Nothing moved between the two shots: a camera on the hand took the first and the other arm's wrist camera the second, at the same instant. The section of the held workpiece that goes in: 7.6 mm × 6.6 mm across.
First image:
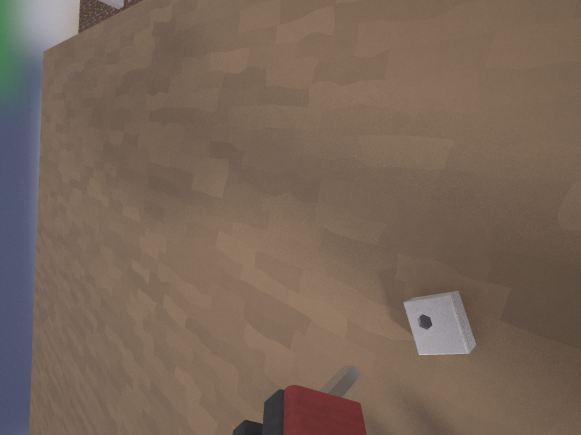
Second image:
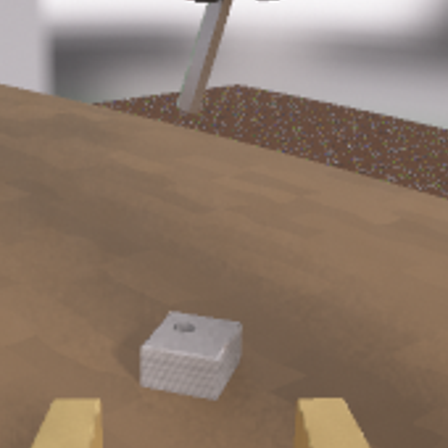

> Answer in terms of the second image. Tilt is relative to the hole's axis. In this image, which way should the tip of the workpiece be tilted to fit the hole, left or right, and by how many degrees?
Right, 15 degrees

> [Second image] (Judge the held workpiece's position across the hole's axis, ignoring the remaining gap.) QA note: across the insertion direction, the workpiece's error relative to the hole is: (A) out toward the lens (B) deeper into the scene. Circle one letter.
A

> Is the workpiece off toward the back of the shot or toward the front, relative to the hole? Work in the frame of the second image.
Toward the front

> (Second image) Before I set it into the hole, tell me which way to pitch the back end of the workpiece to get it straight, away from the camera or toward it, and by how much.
Away from the camera by 4°
